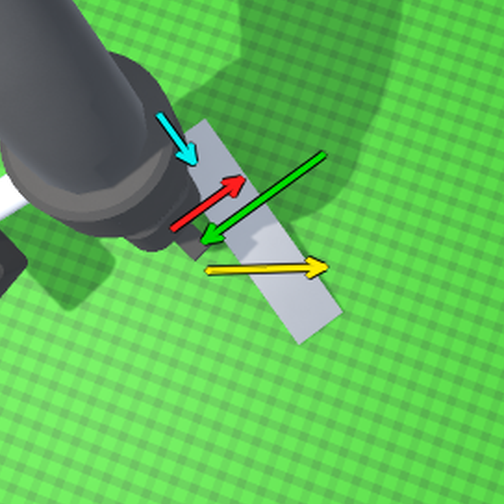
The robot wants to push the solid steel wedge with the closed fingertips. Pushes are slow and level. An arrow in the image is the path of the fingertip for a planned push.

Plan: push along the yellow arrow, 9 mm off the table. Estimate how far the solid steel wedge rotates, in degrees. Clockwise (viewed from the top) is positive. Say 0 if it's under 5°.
-29
